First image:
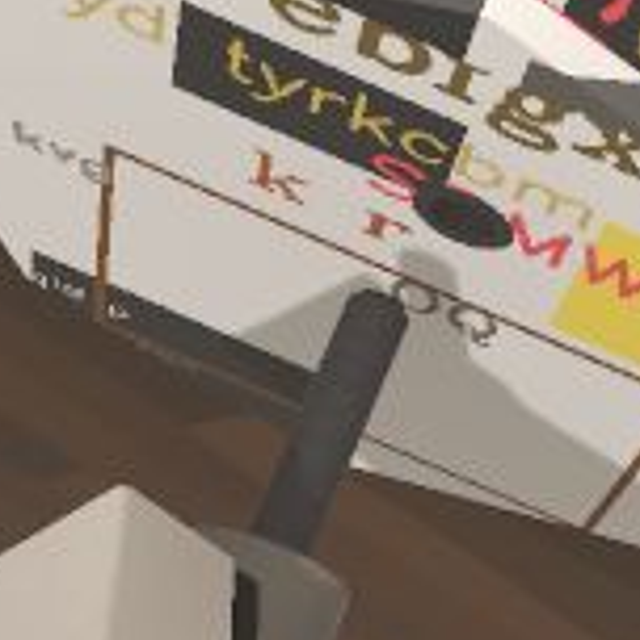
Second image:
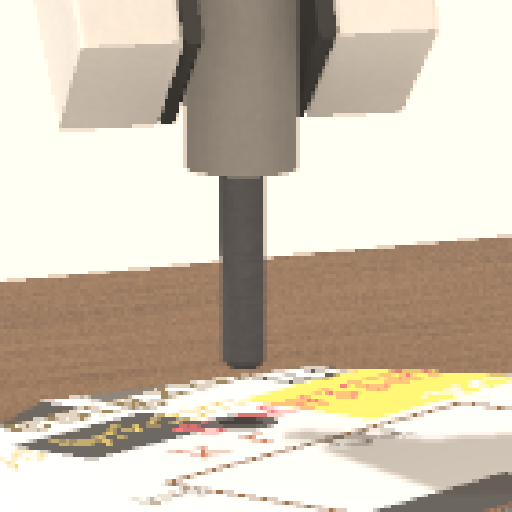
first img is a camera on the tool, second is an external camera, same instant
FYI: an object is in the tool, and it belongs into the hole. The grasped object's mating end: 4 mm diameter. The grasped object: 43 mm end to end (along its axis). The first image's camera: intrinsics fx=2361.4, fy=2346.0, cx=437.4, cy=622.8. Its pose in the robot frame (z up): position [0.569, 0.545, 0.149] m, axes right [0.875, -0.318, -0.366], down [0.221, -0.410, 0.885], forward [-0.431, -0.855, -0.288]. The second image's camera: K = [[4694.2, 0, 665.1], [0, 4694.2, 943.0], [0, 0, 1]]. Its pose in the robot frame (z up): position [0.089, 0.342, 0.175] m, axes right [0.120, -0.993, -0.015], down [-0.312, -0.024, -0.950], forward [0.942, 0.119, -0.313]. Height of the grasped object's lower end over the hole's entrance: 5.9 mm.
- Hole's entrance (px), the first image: [463, 218]
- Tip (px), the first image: [382, 301]
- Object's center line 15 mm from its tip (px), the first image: [289, 520]
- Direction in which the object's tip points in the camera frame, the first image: [0.36, -0.90, 0.26]
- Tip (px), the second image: [243, 366]
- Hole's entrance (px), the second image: [242, 422]
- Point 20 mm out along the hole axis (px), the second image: [232, 204]
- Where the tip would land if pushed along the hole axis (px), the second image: [246, 430]
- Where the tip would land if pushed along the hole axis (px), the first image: [418, 220]
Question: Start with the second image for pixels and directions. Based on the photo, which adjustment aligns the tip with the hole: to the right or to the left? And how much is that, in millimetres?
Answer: 0 mm
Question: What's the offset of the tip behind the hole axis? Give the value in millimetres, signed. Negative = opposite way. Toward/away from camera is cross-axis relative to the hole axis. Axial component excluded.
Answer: -4
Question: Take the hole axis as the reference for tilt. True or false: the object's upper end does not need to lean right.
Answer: true
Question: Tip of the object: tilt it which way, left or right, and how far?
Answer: 2° to the right
